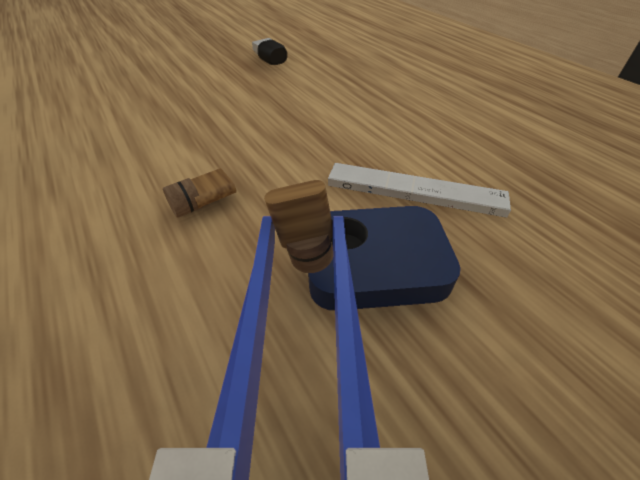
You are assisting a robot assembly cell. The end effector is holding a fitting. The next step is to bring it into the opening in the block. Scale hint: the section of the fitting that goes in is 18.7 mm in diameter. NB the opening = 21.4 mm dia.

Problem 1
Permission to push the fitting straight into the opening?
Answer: Not yet. Tilt the fitting's upper end 9° to the right, pivoting on its tip. Shift the fitting 15.1 mm to the right and 27.1 mm away from the viewer. Then guide it straight in.
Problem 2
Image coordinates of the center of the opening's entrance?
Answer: [345, 232]
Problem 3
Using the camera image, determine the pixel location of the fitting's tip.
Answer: [312, 256]
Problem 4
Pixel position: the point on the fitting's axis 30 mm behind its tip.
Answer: [298, 204]
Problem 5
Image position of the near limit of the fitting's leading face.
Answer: [311, 273]
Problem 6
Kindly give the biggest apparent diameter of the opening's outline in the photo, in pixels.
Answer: 42 px
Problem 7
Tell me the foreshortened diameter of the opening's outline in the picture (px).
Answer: 30 px
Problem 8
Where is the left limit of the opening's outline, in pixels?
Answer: [324, 231]
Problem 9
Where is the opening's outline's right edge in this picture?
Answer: [366, 233]
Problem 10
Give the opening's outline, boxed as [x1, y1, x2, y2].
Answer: [324, 217, 366, 248]
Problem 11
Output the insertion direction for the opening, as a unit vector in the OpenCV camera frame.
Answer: [0.00, 0.68, 0.73]
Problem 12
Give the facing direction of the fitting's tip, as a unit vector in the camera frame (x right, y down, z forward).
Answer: [0.16, 0.68, 0.72]
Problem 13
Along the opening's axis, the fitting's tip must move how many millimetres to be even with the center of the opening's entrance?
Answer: 12.3 mm
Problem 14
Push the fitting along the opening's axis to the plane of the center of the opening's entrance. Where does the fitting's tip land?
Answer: [312, 274]
